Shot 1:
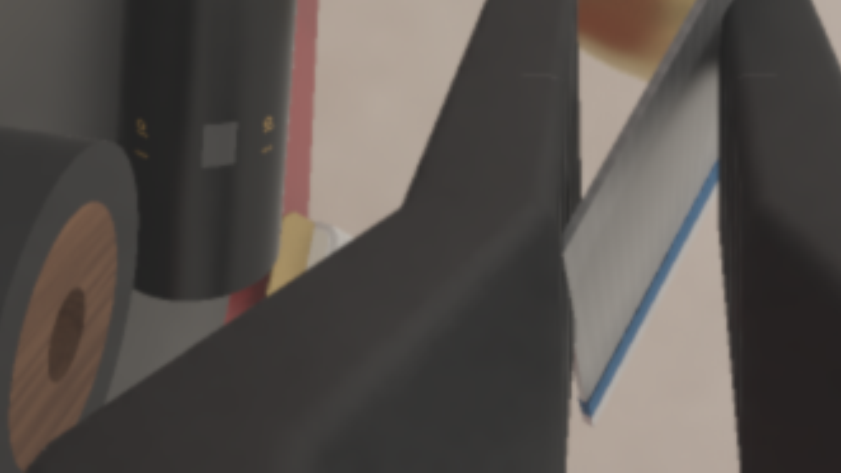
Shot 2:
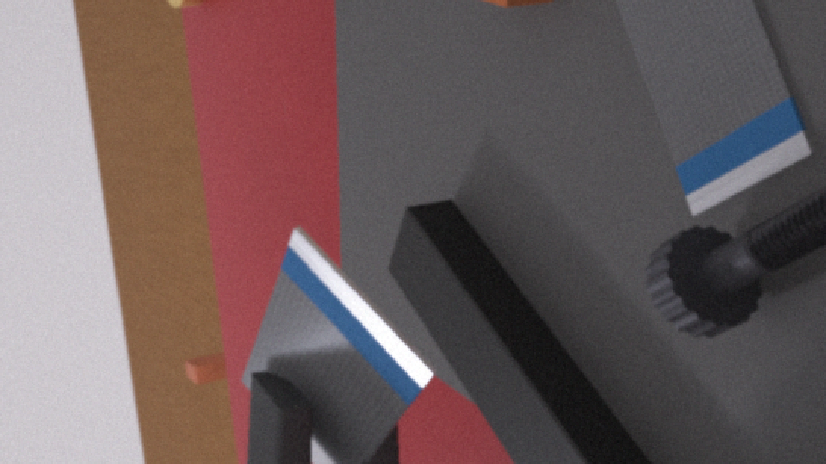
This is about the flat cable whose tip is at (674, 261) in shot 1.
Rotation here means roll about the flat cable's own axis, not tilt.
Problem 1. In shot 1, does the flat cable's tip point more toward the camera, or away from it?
away

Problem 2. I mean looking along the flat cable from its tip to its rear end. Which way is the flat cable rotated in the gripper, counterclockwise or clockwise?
counterclockwise
